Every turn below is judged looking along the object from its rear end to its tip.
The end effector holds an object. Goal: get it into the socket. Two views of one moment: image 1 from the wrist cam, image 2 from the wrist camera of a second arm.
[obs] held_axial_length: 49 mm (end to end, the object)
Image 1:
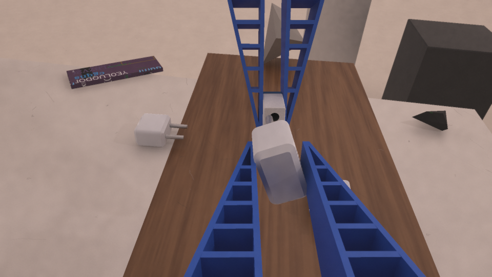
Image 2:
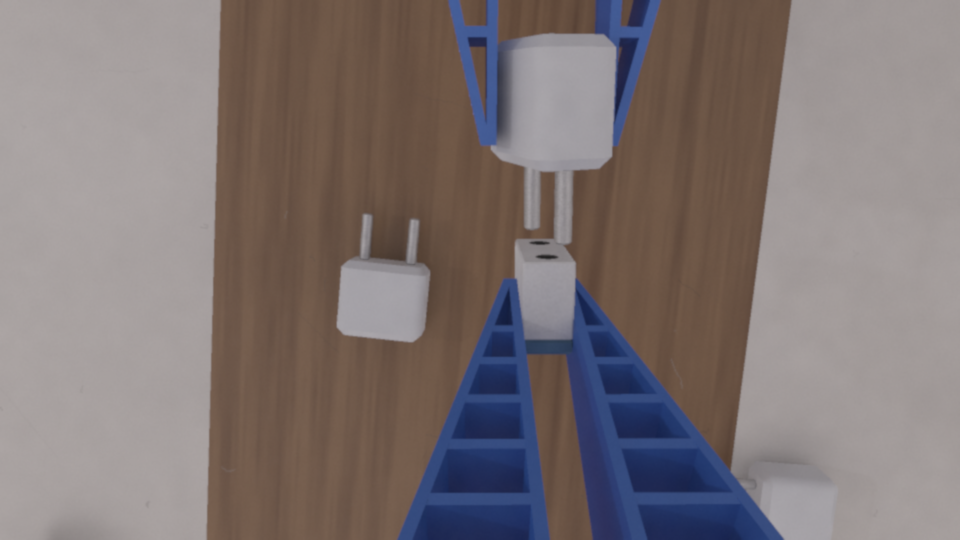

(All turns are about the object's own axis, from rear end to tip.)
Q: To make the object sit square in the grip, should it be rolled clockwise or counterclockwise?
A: clockwise
